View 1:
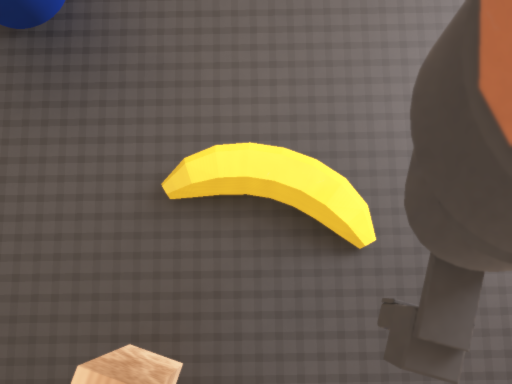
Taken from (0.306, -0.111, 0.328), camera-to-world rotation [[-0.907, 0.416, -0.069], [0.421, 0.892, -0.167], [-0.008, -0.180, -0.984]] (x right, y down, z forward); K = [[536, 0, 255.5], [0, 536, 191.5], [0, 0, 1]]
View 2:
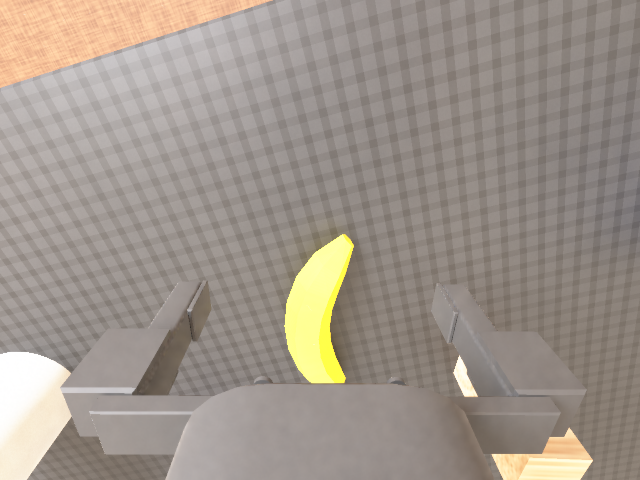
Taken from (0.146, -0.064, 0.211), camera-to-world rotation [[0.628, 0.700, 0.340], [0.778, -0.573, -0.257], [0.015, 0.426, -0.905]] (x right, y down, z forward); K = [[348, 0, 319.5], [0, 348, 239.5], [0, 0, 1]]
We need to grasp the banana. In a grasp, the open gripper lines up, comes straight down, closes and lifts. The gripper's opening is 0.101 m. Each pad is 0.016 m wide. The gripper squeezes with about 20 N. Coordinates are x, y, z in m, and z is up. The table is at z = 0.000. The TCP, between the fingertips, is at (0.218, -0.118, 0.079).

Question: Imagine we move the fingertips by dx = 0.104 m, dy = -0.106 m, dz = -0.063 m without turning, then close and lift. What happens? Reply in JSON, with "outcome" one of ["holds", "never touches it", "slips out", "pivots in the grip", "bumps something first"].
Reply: {"outcome": "never touches it"}

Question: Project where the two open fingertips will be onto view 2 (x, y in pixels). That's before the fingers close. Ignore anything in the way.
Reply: (234, 405) and (361, 406)

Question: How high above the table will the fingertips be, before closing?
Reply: 0.016 m
